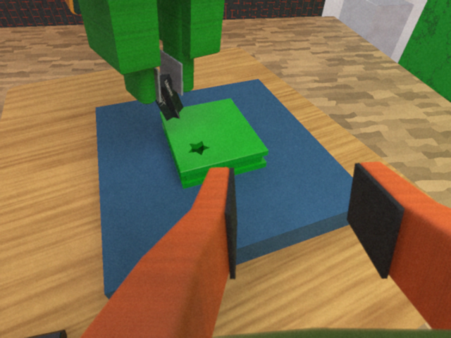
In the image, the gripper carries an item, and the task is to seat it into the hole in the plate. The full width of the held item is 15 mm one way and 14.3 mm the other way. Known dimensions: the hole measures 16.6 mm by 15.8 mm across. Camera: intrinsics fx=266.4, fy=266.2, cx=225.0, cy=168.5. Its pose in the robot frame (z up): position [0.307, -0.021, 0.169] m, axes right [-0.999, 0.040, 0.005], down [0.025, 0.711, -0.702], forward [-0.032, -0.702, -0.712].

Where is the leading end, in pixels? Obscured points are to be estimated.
(173, 112)
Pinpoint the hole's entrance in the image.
(198, 147)
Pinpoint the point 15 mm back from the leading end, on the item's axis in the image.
(166, 98)
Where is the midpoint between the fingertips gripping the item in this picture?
(160, 90)
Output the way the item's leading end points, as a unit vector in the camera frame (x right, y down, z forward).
[0.11, 0.38, 0.92]
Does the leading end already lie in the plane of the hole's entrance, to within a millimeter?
No
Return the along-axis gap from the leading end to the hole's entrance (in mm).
27.6
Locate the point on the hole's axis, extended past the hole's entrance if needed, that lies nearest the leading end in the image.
(195, 116)
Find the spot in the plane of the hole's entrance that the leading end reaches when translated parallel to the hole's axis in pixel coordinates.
(178, 143)
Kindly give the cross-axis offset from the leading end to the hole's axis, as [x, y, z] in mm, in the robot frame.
[-15.4, 5.6, 0.0]
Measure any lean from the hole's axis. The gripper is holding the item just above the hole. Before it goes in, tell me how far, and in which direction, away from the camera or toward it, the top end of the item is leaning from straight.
20.7 degrees, toward the camera
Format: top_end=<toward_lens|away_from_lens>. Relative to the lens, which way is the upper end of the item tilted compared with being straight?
top_end=toward_lens
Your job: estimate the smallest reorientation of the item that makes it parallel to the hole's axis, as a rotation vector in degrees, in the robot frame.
[22, -8, 0]
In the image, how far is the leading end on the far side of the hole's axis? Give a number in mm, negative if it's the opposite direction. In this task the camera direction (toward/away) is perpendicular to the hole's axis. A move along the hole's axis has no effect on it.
7.7
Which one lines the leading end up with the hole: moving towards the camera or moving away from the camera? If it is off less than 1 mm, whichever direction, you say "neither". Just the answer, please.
Towards
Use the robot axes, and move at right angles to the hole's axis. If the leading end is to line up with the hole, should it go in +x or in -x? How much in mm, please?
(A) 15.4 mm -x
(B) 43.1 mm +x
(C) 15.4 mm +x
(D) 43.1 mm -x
A
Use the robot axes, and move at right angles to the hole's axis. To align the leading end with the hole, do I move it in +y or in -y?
+y
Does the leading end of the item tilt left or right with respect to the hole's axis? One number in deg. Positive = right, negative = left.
10.3
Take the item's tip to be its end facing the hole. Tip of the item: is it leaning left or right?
Right.
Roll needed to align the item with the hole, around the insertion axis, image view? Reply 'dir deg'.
cw 21.2
